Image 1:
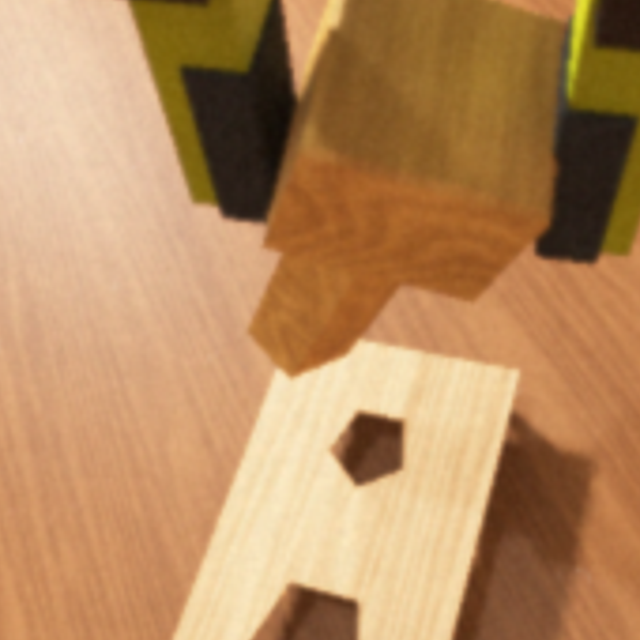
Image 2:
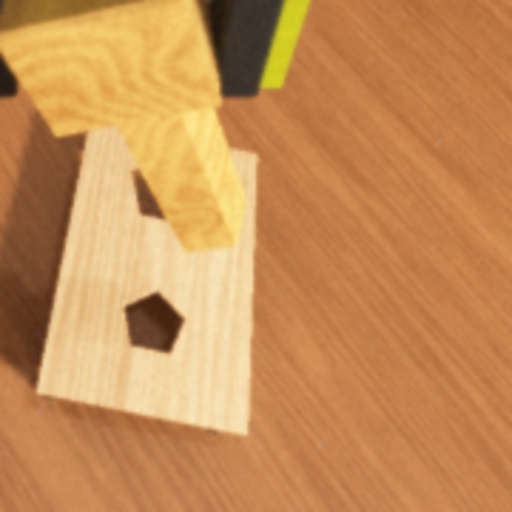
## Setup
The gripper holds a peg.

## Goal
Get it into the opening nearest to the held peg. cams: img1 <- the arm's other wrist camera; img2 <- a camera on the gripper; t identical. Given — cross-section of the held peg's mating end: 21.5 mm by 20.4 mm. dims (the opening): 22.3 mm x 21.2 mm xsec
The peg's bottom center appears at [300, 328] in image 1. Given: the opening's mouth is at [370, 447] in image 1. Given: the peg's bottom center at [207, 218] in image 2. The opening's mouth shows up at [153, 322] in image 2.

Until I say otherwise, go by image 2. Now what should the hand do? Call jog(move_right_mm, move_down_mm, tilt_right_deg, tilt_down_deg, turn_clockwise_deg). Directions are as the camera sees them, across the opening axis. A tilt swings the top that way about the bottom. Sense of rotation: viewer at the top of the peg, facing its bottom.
jog(3.6, 2.0, 29, 3, 9)
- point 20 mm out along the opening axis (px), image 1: [352, 419]
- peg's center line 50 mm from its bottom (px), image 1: [358, 230]
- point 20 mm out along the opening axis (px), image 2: [168, 301]
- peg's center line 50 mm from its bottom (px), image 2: [158, 109]
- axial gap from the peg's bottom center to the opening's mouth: 76.5 mm
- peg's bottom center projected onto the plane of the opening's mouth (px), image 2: [143, 315]
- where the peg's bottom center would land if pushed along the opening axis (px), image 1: [382, 455]
